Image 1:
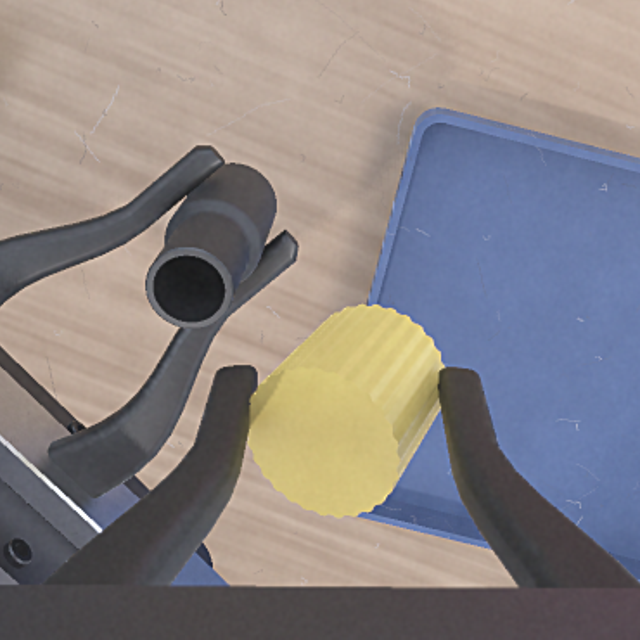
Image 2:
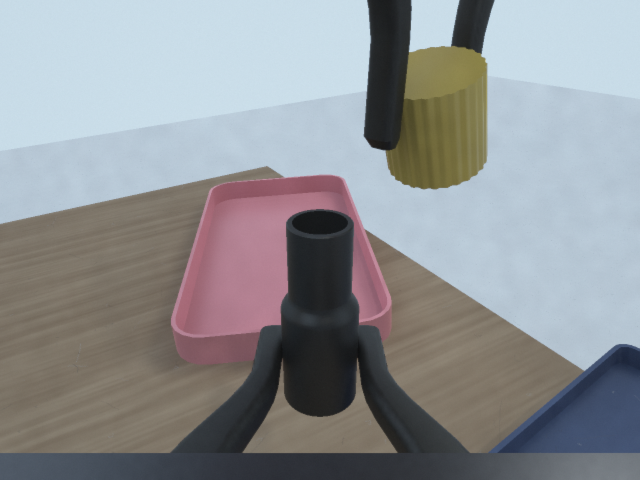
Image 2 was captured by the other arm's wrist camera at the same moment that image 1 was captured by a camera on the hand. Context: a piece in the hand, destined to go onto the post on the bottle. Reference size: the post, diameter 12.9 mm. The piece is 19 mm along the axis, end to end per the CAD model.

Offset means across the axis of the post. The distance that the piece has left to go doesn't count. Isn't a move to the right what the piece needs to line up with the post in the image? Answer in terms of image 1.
No

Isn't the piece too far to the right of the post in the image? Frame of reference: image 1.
Yes

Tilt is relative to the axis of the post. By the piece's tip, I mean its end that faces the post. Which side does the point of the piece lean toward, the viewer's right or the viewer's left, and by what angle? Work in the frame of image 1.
The viewer's right, 20°

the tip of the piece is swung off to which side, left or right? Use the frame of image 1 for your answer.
right

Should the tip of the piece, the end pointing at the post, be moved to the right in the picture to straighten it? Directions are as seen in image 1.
No

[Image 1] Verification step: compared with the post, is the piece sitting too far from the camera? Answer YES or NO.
YES

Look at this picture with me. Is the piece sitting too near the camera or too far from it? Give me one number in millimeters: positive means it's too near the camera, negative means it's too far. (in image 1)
-2 mm

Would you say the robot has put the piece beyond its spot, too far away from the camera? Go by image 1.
Yes
